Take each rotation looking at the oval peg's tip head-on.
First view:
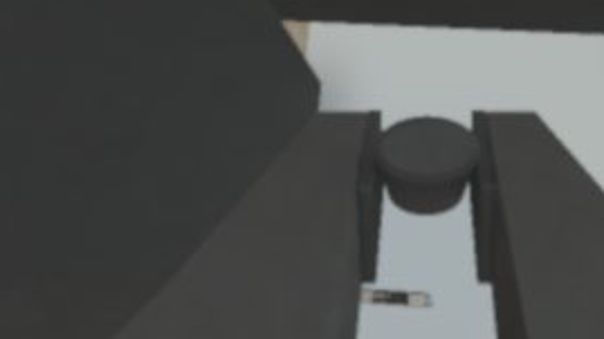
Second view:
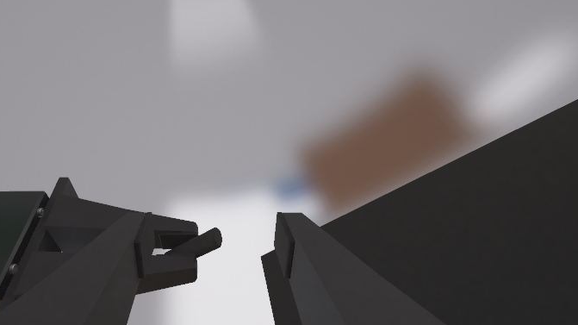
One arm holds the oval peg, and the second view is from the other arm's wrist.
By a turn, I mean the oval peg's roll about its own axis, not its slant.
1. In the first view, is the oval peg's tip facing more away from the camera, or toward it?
away
